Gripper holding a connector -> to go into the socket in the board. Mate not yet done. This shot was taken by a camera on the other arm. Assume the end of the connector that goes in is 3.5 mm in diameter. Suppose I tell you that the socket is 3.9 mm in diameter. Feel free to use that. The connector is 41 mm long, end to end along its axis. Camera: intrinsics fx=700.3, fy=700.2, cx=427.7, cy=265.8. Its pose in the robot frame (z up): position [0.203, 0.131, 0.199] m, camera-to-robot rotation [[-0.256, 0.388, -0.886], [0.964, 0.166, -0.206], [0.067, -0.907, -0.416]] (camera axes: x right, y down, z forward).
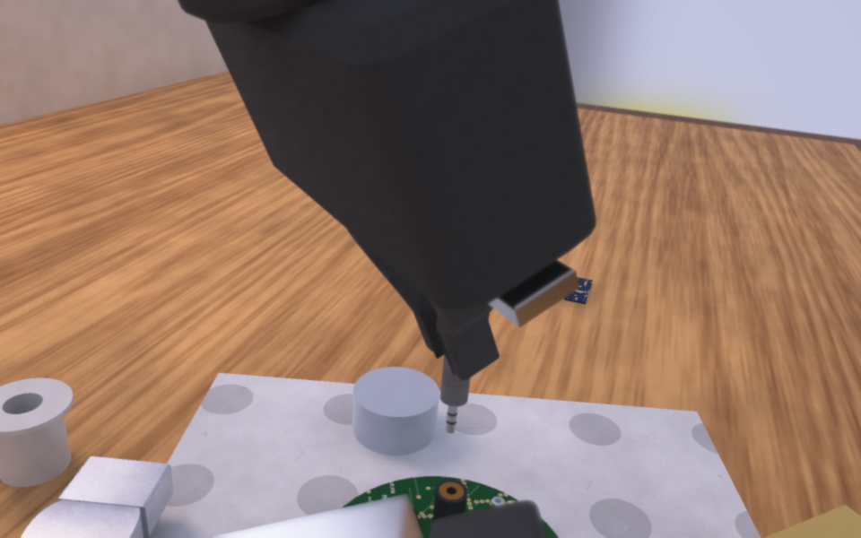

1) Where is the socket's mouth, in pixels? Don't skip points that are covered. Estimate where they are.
[451, 490]

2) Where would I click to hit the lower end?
[450, 431]

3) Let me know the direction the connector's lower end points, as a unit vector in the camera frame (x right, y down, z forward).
[-0.08, 0.91, 0.41]

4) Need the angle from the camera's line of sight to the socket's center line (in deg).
48°

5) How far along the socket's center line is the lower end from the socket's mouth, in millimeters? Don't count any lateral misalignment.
26.8 mm

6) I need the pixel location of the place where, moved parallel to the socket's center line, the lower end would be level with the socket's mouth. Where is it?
[444, 490]

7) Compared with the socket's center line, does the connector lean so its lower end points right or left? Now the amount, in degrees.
left, 1°

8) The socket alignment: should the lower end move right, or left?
right

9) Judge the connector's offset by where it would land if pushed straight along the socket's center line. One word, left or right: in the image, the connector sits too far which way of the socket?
left

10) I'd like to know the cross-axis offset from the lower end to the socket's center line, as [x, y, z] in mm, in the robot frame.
[-0.7, 2.5, 0.0]

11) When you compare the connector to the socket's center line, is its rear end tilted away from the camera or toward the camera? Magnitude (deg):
0°

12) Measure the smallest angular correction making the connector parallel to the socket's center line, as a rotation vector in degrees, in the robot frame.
[0, 0, 0]

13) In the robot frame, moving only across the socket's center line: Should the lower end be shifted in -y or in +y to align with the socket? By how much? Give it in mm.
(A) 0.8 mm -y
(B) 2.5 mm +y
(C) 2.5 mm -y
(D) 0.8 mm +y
B

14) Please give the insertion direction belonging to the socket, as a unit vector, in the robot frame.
[0.00, 0.00, -1.00]
